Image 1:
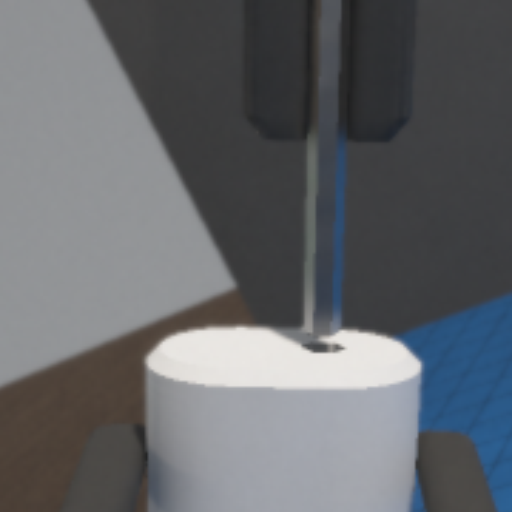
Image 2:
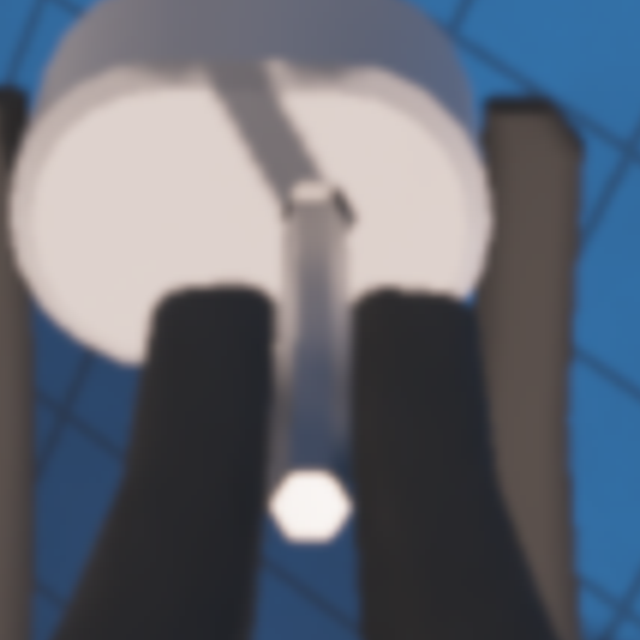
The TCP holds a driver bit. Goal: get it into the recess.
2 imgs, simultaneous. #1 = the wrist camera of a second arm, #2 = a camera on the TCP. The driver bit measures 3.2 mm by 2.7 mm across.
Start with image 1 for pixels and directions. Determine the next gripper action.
It's lined up and straight, so push it straight in.
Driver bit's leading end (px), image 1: (321, 333)
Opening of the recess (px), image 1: (323, 347)
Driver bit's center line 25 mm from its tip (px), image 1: (329, 32)
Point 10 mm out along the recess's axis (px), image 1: (326, 232)
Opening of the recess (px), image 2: (318, 217)
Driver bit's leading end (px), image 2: (315, 225)
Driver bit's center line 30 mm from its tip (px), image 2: (310, 498)
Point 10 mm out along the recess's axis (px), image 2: (318, 294)
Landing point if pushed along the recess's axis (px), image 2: (315, 216)
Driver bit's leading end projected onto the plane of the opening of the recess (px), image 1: (321, 347)
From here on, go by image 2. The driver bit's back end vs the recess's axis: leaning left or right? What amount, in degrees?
0°
